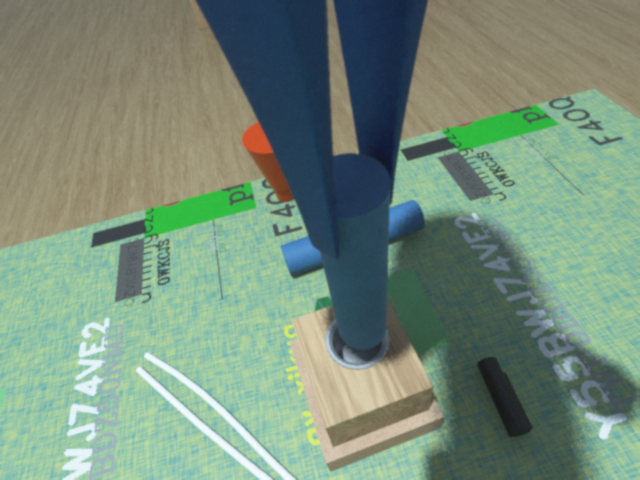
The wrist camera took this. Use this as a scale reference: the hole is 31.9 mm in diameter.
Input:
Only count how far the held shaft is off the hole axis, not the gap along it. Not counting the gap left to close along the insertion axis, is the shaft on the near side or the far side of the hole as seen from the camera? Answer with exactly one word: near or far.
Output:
far
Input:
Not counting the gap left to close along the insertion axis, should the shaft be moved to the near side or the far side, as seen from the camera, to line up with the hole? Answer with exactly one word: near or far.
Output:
near
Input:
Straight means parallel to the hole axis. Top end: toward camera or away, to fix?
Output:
away
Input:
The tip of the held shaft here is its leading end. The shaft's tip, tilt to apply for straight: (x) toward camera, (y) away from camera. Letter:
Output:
x
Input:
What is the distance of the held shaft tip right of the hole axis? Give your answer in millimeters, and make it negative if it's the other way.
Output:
+4.1
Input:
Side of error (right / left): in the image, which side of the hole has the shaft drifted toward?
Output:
Right
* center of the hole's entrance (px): [356, 338]
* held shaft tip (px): [362, 325]
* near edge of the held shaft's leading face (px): [365, 349]
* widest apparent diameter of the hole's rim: 51 px
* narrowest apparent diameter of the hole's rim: 46 px
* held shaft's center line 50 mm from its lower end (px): [358, 289]
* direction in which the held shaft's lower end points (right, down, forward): [0.12, 0.55, 0.83]
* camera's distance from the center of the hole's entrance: 26.7 cm
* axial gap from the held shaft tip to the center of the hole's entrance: 11.3 mm
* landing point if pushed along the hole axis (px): [363, 334]
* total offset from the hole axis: 4.6 mm
